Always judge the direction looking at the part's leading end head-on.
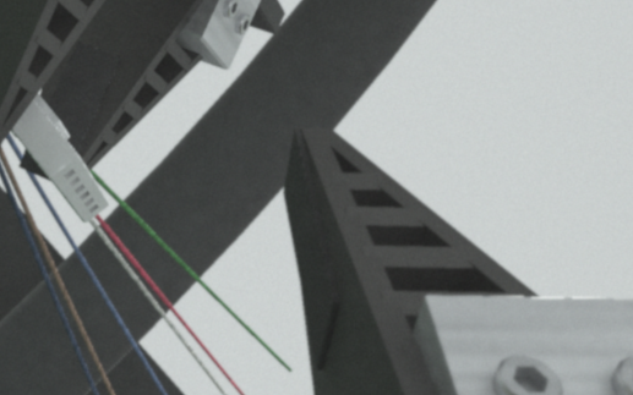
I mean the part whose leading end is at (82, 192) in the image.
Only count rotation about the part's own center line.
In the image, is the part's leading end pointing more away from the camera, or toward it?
Toward
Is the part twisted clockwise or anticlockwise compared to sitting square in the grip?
Clockwise
